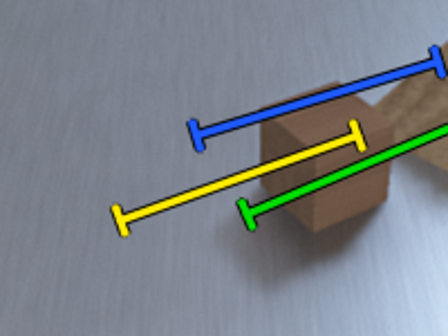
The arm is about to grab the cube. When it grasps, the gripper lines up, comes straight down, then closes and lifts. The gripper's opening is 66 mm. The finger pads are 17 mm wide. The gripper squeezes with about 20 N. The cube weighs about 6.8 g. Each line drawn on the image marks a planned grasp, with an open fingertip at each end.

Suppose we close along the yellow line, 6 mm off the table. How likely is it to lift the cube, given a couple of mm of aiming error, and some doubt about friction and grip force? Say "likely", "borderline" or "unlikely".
likely
